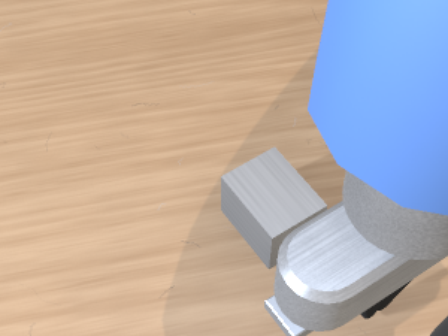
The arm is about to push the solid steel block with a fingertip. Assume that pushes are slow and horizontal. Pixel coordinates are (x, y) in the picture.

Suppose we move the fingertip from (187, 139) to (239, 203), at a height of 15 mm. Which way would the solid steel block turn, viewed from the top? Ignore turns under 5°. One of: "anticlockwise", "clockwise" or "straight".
anticlockwise
